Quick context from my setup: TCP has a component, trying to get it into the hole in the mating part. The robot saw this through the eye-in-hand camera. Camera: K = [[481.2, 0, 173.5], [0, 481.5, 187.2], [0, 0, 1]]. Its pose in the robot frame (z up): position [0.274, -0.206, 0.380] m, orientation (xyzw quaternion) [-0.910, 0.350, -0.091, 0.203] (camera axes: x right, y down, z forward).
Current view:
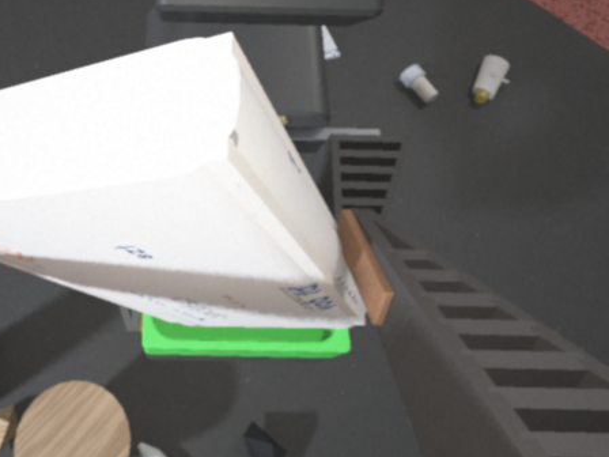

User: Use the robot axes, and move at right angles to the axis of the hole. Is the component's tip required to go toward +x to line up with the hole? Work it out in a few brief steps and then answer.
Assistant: Move to the right ≈ -2.9 mm, along [0.74, -0.67, 0.01]
Move toward the bottom of the picture ≈ 1.3 mm, along [-0.67, -0.74, 0.00]
x: -2.9 × 0.74 + 1.3 × -0.67 = -3.0 mm
Answer: no

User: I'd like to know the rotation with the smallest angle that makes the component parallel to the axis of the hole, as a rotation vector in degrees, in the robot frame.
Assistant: [19, 20, 0]

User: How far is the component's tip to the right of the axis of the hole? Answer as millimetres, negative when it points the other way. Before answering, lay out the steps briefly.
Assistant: Leading end at [261, 297], hole at [245, 311]
Gap along the axis ≈ 14.7 mm
Pushed straight in, it lands at [253, 307]
Its miss has a component of 8.5 px to the right
Scale that way ≈ 2.94 px/mm
Offset = 8.5 / 2.94 = 2.9 mm
Answer: 2.9

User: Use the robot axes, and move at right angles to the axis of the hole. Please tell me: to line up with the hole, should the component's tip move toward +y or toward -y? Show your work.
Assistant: Move to the right ≈ -2.9 mm, along [0.74, -0.67, 0.01]
Move toward the bottom of the picture ≈ 1.3 mm, along [-0.67, -0.74, 0.00]
y: -2.9 × -0.67 + 1.3 × -0.74 = 1.0 mm
Answer: +y

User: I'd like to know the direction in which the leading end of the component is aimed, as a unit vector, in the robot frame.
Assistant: [0.35, -0.31, -0.88]

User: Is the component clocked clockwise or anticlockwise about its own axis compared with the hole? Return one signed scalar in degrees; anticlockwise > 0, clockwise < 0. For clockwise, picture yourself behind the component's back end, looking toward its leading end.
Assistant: -4

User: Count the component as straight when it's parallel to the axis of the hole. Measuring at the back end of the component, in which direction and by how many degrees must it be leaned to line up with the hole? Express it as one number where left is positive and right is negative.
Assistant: -28°

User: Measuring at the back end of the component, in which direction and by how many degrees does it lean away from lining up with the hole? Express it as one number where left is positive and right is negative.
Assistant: +28°

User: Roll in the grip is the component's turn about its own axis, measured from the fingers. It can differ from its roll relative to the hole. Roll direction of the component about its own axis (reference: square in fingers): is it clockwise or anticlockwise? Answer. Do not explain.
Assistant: clockwise

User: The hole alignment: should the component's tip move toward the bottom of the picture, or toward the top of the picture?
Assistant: down

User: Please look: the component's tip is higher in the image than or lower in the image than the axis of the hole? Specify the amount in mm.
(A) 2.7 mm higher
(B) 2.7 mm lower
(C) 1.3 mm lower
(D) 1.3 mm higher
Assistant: D
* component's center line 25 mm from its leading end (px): [233, 279]
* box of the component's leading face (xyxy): [173, 267, 367, 328]
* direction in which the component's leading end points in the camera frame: [0.45, 0.38, 0.81]
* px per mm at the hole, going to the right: 2.9
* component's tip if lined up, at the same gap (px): [252, 301]
